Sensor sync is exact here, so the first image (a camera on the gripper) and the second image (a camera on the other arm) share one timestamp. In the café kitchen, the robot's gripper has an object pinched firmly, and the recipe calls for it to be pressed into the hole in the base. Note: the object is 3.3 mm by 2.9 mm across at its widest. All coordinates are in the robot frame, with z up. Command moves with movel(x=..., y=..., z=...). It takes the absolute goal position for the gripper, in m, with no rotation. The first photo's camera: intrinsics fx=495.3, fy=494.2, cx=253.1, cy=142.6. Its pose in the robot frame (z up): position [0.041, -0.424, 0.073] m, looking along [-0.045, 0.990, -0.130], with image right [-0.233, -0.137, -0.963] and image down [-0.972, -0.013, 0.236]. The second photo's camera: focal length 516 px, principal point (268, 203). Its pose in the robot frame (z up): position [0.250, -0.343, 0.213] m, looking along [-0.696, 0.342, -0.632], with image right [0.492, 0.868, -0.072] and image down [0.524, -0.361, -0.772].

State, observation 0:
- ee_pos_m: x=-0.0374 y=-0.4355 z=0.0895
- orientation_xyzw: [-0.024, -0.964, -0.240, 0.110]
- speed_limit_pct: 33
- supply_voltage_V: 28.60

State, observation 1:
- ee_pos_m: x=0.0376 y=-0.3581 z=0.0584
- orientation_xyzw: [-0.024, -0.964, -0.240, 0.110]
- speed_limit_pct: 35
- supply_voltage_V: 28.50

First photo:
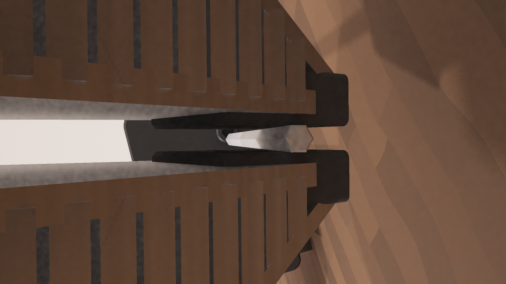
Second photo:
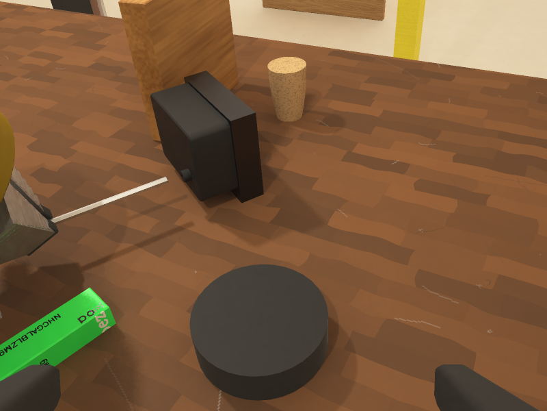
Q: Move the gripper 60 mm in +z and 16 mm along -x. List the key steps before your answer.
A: Now at x=0.0376 y=-0.3581 z=0.0584
Move by x=-0.0160 y=0.0000 z=0.0600
x: 0.0376 - 0.0160 = 0.0216
y: -0.3581 + 0.0000 = -0.3581
z: 0.0584 + 0.0600 = 0.1184
So: movel(x=0.0216, y=-0.3581, z=0.1184)

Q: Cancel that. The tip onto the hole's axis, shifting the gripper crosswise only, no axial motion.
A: movel(x=0.0398, y=-0.3581, z=0.0583)
